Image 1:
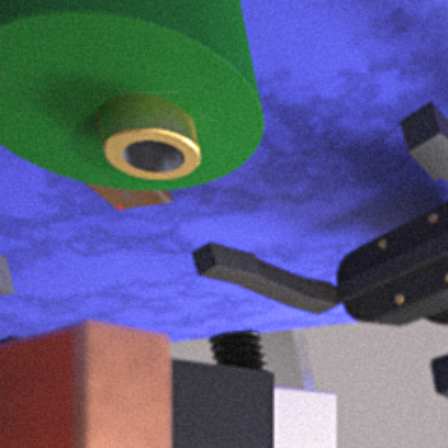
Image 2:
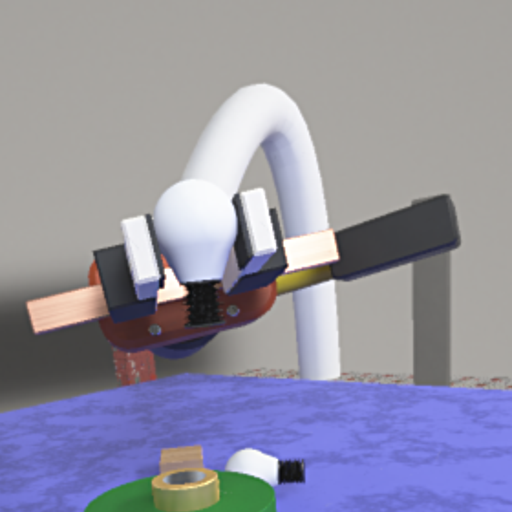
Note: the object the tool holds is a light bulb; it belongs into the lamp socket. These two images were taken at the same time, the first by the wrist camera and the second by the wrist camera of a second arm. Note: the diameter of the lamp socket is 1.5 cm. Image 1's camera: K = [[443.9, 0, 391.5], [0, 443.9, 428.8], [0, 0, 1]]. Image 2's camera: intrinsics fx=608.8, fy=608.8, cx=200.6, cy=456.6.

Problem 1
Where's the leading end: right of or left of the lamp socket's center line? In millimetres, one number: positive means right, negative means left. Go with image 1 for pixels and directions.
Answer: 10
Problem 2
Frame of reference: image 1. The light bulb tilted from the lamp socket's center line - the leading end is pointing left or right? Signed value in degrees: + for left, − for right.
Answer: 0
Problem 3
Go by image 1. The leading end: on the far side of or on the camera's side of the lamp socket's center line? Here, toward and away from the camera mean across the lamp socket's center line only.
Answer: camera's side
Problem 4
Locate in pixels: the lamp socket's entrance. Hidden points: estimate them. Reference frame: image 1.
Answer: (154, 157)
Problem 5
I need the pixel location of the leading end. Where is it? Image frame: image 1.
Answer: (234, 335)
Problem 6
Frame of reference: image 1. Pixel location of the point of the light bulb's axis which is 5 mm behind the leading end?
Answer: (238, 354)
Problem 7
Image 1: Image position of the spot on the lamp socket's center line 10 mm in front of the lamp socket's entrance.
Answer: (162, 195)
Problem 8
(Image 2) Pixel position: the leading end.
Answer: (204, 325)
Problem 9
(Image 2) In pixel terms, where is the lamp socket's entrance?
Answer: (184, 477)
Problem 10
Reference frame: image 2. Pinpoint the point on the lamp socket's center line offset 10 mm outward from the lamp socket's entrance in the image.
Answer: (180, 449)
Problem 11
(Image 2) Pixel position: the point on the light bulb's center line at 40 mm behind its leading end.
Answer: (190, 192)
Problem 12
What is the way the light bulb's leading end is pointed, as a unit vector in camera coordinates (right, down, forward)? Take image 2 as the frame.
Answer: [0.11, 0.96, 0.27]
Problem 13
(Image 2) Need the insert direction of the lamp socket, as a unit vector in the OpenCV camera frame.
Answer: [0.11, 0.96, 0.27]
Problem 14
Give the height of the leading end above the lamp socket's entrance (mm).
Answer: 51 mm
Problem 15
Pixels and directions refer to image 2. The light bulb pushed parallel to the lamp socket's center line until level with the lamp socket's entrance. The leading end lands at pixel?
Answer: (220, 475)
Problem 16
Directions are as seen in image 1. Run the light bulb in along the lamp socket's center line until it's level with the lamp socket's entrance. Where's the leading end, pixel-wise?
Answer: (193, 141)
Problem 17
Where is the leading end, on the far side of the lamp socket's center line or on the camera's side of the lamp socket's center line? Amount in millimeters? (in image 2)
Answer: camera's side, 2 mm
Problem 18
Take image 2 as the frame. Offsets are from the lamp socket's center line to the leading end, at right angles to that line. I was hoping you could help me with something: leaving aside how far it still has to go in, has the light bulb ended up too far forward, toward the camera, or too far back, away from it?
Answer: forward
